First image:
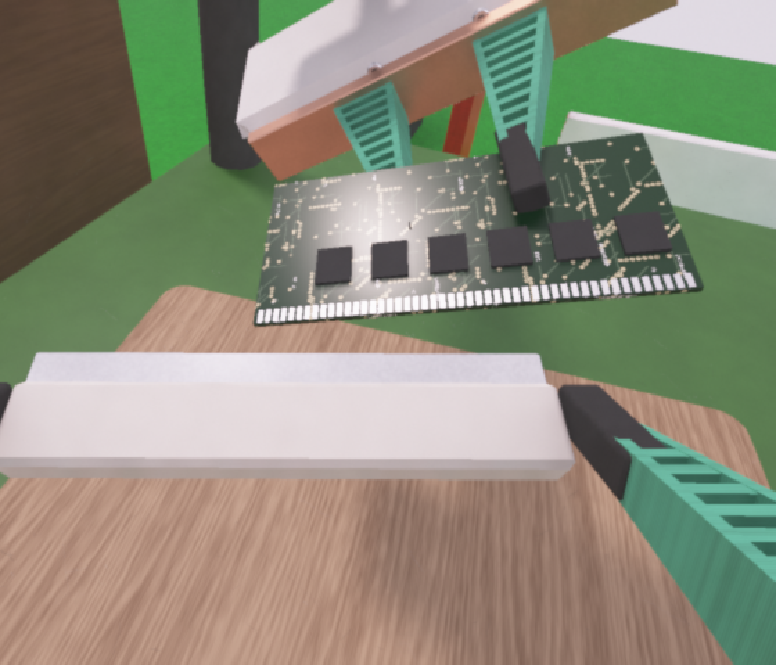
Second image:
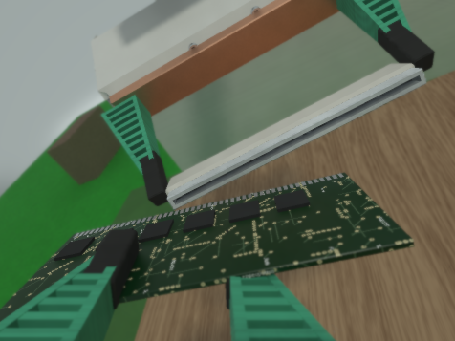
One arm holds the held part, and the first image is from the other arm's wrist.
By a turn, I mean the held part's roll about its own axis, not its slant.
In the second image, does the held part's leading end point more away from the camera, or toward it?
Away

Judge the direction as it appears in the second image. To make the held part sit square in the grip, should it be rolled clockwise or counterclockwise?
Clockwise

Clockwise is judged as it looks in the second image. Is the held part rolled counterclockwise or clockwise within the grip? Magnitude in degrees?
Counterclockwise, 15.0°
